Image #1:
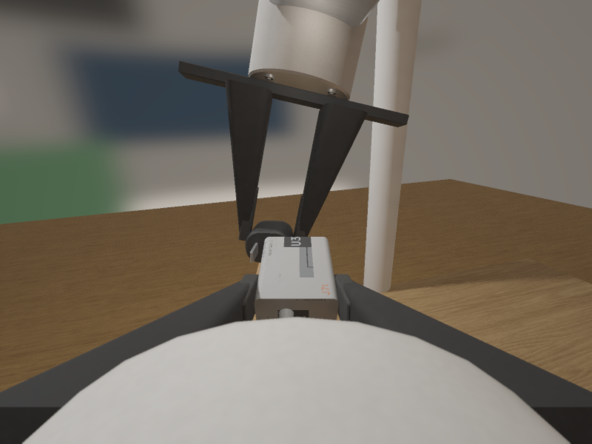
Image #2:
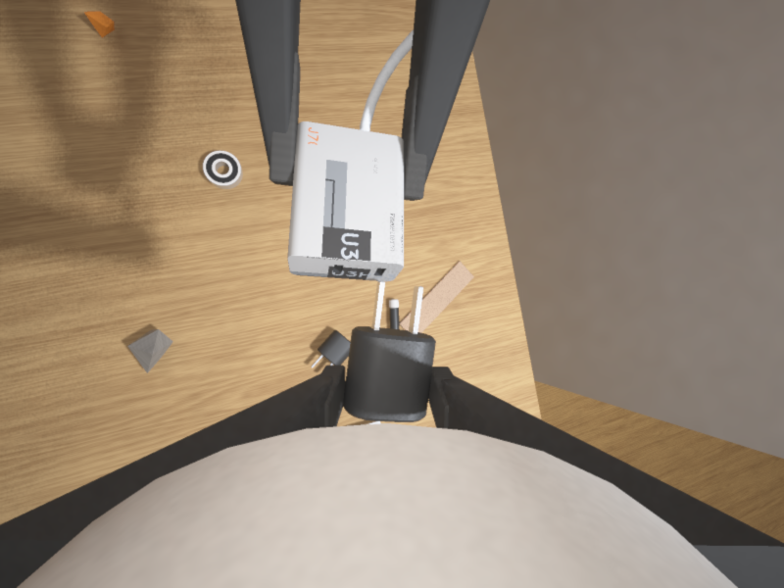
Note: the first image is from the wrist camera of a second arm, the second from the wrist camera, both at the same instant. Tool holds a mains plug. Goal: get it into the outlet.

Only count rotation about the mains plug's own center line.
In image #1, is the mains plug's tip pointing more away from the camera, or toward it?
Toward
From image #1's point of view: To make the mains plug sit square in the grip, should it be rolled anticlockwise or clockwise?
Clockwise
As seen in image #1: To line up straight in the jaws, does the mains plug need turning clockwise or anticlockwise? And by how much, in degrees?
Clockwise, 11 degrees
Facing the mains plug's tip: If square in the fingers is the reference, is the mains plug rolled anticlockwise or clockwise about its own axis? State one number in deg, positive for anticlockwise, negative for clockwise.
11
